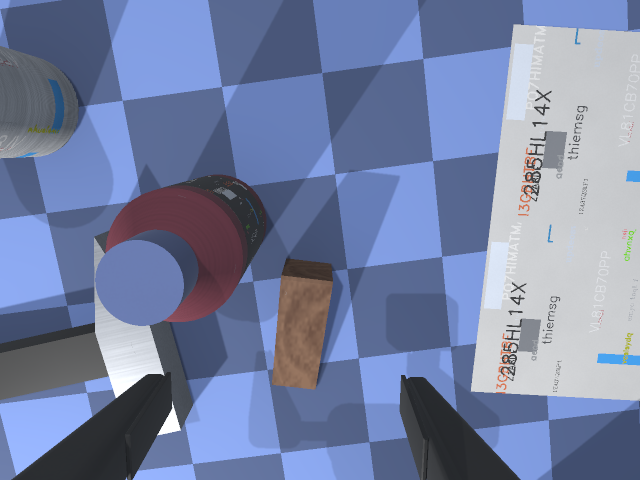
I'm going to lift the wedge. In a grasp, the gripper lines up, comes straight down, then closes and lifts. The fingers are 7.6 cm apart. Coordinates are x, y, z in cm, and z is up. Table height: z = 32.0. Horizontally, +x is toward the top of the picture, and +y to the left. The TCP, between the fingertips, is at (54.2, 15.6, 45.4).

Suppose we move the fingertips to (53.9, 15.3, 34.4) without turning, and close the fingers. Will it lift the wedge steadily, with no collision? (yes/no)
yes
